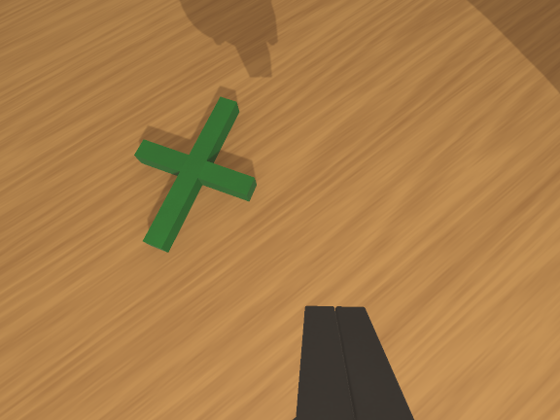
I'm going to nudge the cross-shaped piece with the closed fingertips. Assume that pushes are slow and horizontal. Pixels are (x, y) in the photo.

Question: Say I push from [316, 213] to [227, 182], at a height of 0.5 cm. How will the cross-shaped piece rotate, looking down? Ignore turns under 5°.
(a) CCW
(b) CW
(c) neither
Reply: c
